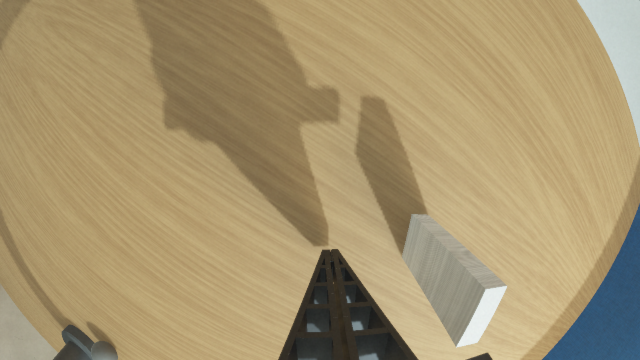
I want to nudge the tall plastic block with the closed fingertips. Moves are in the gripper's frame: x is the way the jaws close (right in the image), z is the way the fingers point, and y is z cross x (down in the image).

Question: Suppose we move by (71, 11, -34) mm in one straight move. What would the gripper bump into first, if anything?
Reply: The tall plastic block

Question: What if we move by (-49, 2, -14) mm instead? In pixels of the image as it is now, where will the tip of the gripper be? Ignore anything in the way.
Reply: (251, 271)
